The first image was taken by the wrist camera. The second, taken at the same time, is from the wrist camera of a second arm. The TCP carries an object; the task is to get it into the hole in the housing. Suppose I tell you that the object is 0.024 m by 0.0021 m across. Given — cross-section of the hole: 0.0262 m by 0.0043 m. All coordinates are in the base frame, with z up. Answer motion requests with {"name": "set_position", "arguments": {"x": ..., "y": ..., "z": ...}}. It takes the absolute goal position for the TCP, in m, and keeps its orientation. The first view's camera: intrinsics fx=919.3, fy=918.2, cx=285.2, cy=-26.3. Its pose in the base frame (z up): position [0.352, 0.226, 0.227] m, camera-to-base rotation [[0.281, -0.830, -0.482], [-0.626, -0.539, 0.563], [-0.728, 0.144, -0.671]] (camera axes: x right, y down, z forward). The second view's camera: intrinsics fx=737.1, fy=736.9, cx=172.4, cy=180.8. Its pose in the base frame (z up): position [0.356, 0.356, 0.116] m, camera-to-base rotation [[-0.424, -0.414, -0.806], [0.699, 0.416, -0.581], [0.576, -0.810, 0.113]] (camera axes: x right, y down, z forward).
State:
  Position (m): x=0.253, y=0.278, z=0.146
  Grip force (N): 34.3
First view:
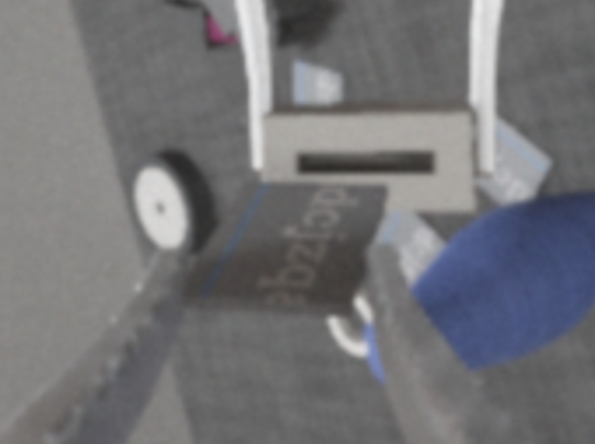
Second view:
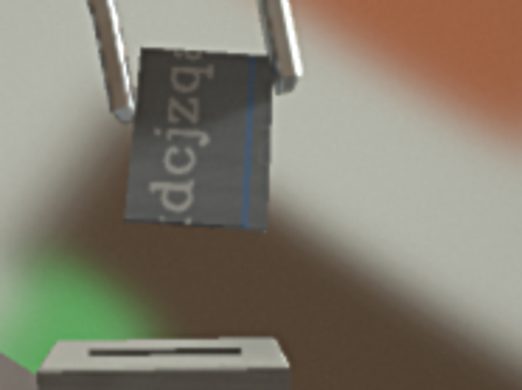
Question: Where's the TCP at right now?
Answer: x=0.253, y=0.278, z=0.146
